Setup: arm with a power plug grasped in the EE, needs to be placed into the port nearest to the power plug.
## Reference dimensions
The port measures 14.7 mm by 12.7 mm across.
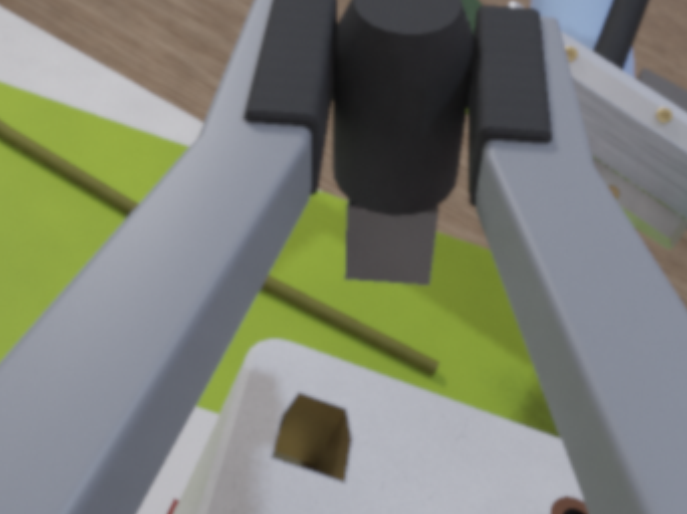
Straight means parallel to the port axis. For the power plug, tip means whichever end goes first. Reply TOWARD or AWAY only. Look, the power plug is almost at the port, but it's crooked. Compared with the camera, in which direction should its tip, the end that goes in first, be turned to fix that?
TOWARD
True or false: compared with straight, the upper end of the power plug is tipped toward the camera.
True
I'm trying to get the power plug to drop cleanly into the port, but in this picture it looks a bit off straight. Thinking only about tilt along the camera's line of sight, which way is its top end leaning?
Toward the camera
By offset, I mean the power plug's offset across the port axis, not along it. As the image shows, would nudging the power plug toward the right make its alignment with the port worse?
No
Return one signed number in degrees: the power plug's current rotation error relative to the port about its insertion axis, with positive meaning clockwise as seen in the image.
-5
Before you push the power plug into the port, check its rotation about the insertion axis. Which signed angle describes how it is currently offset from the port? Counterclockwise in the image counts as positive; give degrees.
+5°
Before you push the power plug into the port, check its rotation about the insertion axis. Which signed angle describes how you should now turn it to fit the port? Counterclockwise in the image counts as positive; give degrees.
-5°
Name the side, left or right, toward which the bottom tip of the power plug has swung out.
right
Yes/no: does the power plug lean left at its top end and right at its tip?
yes
